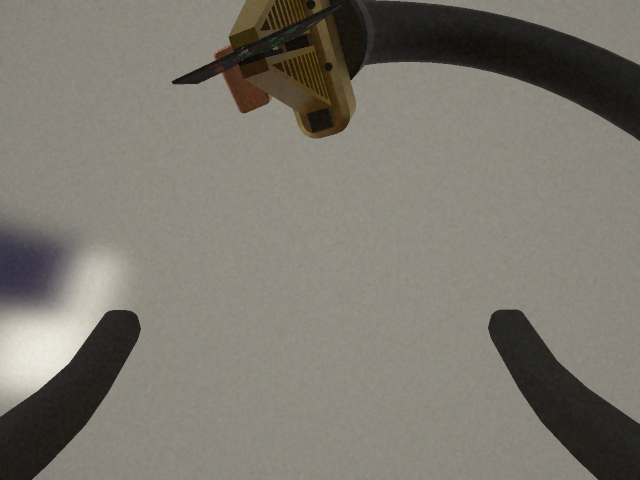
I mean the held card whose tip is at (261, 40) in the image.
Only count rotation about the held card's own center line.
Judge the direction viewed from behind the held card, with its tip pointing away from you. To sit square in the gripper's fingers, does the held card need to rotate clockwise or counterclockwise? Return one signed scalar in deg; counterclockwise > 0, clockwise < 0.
6
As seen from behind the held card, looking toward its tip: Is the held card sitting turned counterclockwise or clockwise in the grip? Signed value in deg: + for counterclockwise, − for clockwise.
-6
